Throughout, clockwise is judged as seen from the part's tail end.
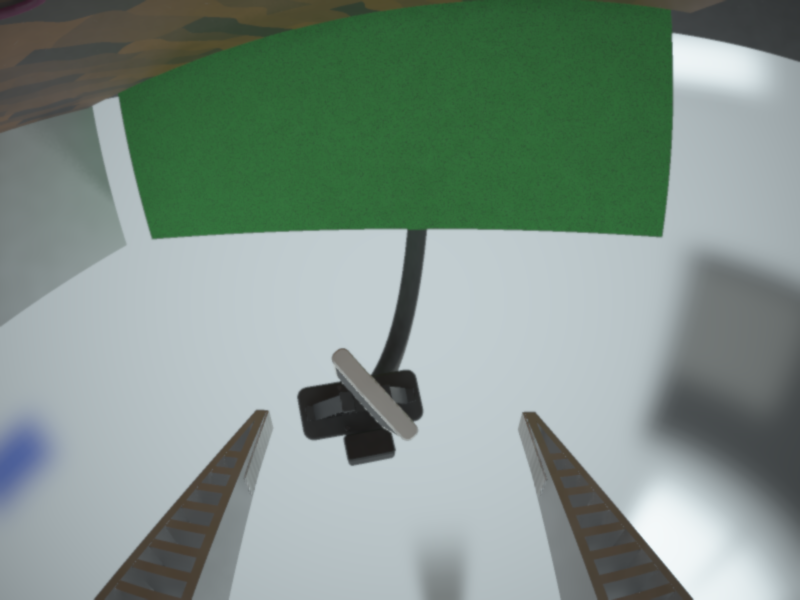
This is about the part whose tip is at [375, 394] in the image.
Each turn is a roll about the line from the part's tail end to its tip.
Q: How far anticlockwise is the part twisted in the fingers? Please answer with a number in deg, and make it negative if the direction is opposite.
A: -31
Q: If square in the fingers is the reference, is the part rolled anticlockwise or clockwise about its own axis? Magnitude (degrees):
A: 31° clockwise
